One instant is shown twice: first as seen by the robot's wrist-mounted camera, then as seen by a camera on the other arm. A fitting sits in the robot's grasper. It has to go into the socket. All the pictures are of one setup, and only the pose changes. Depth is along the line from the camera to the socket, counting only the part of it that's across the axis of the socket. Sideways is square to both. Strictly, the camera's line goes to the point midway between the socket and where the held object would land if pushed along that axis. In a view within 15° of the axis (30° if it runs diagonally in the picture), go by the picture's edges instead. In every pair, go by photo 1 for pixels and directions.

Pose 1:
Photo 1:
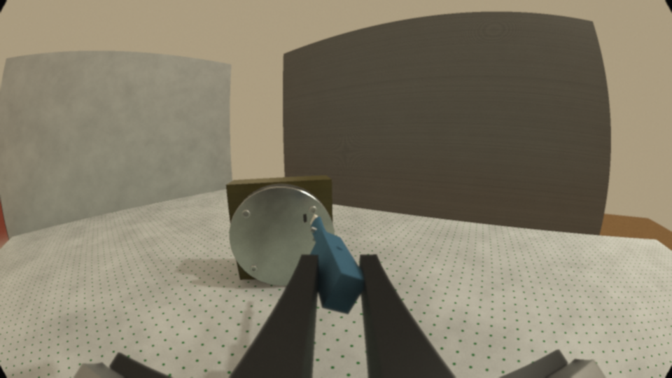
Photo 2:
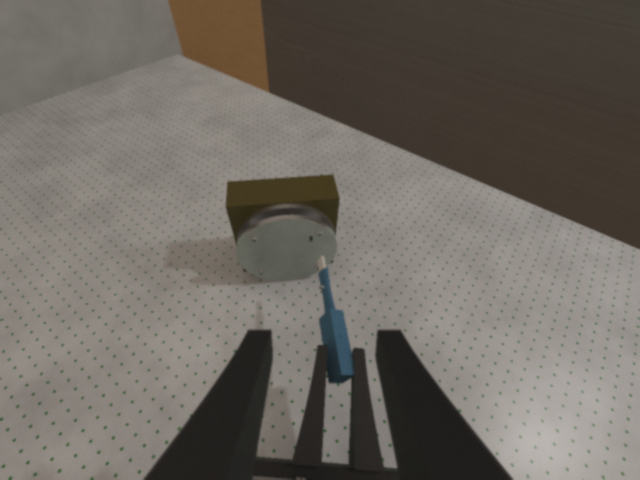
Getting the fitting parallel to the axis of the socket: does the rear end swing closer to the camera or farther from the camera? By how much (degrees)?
0°

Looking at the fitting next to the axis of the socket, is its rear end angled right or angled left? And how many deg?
0°

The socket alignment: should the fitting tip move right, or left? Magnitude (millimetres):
6 mm left
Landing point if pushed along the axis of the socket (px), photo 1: (309, 209)

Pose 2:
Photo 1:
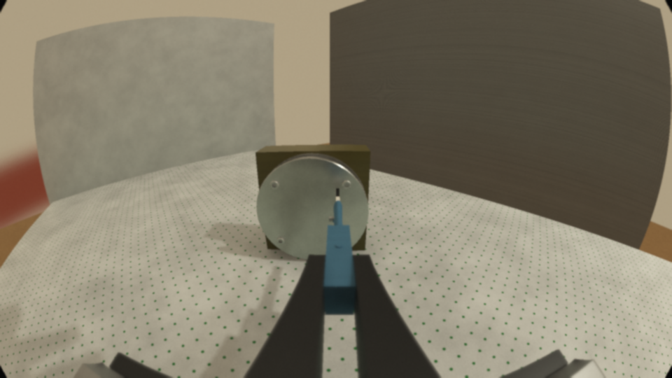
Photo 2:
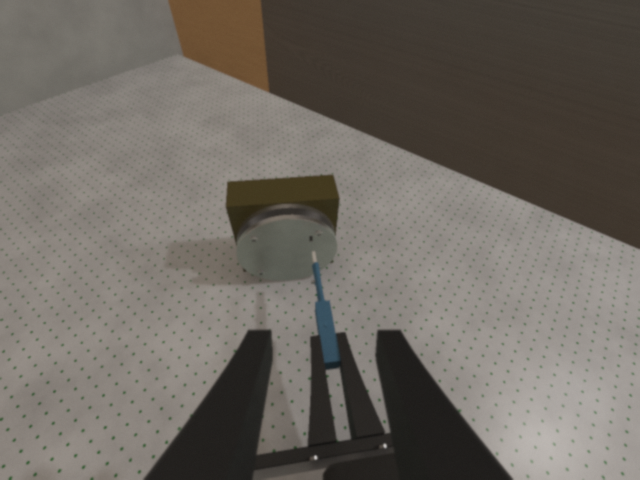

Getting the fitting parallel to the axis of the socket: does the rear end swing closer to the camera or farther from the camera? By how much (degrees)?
0°

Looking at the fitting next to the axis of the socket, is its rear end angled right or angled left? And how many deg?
0°

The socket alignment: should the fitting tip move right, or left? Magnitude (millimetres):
0 mm
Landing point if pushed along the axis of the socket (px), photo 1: (337, 192)

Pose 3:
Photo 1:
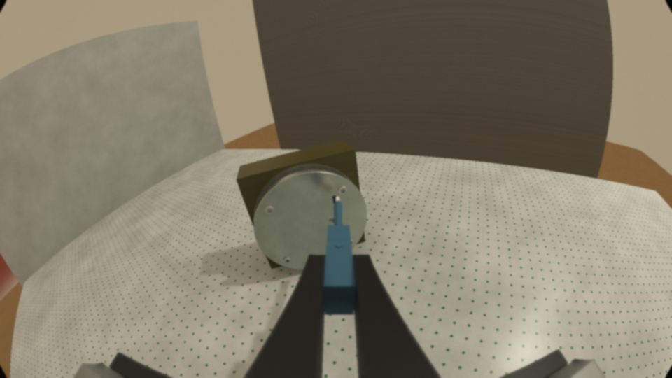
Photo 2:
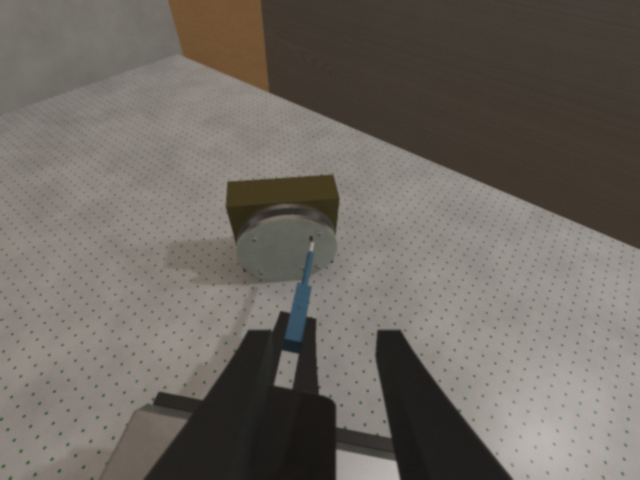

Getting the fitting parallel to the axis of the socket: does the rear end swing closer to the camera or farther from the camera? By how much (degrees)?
13° farther

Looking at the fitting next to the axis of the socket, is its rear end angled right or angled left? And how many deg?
12° left
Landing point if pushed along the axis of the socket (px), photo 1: (333, 194)
